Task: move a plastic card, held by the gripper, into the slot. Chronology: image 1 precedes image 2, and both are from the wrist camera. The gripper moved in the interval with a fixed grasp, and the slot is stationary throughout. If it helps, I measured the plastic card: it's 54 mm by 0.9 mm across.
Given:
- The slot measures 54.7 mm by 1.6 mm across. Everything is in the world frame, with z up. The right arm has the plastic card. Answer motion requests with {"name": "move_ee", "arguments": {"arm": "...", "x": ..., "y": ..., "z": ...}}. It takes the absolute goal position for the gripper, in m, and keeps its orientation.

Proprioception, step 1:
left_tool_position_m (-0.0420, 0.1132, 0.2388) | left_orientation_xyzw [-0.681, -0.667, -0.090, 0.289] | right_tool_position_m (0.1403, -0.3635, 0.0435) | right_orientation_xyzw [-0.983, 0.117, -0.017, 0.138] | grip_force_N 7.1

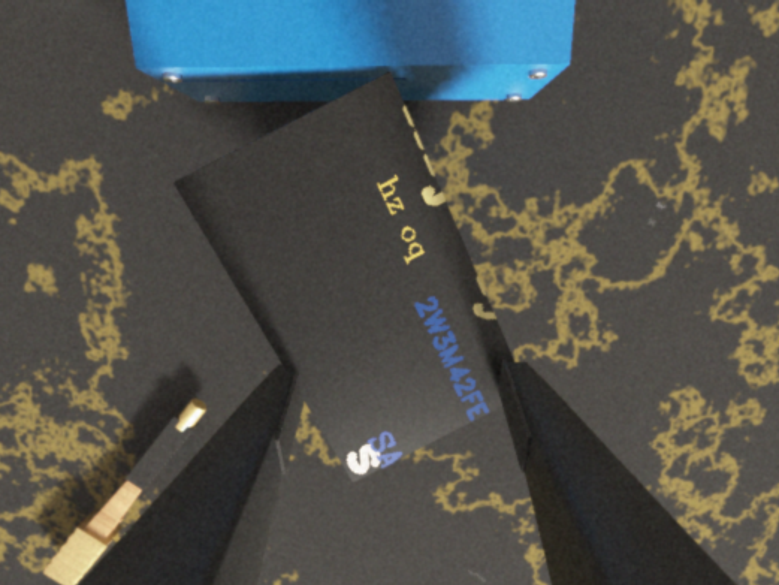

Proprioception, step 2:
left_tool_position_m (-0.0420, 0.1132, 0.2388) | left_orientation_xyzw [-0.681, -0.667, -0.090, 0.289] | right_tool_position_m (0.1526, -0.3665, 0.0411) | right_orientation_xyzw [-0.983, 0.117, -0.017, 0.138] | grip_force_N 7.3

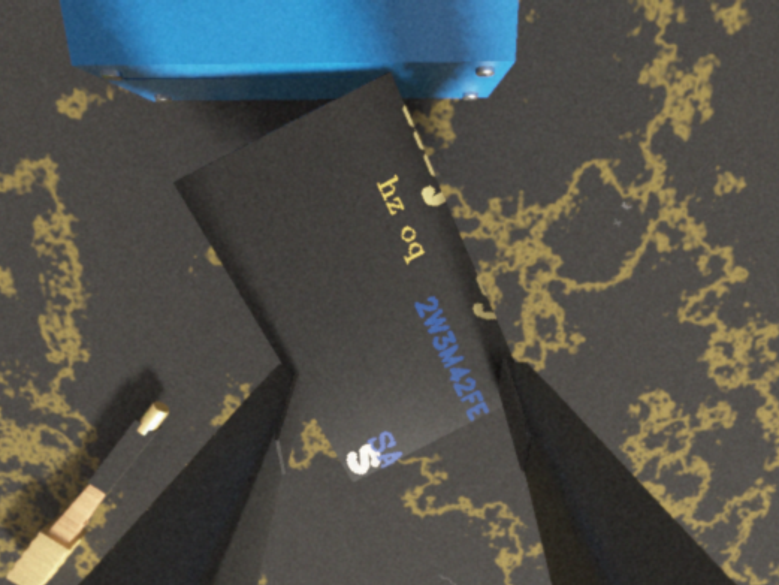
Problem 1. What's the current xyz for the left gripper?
(-0.0420, 0.1132, 0.2388)
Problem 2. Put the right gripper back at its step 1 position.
{"name": "move_ee", "arguments": {"arm": "right", "x": 0.1403, "y": -0.3635, "z": 0.0435}}
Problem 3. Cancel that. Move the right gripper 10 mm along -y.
{"name": "move_ee", "arguments": {"arm": "right", "x": 0.1526, "y": -0.3765, "z": 0.0411}}
